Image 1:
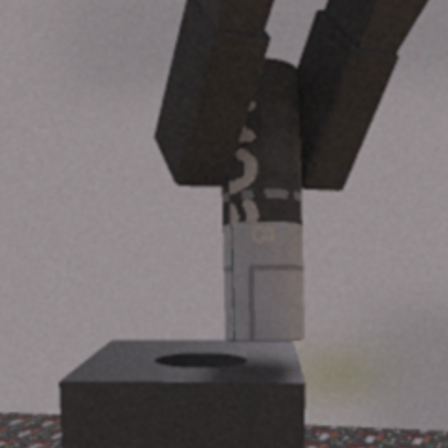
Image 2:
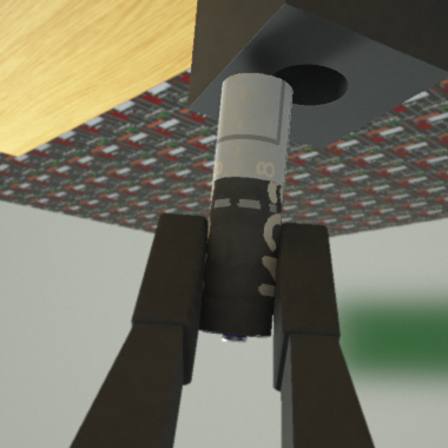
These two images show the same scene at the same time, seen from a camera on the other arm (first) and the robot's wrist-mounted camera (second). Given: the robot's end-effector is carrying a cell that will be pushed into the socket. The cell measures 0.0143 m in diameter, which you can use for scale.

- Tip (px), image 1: (265, 340)
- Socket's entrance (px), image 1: (200, 359)
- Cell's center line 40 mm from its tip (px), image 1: (259, 120)
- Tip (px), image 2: (257, 87)
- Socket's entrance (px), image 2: (308, 86)
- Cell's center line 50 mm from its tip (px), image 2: (234, 334)
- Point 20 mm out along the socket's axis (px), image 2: (303, 176)
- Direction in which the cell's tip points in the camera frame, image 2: [0.09, -0.99, 0.07]
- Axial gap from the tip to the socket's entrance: 3.6 mm
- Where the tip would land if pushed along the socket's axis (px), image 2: (258, 71)
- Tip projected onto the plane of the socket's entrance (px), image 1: (264, 360)
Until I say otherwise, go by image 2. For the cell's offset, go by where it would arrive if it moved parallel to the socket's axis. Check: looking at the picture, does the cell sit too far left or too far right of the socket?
Too far left
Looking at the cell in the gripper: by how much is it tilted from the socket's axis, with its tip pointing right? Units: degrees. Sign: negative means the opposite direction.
1
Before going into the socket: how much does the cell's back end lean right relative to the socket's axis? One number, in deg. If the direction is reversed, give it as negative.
-1
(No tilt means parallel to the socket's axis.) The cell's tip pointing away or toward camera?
toward
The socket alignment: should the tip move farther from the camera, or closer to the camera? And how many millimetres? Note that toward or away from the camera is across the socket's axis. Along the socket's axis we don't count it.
Farther, 4.9 mm
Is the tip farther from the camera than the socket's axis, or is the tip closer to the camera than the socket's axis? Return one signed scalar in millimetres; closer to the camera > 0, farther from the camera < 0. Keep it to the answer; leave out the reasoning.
4.9
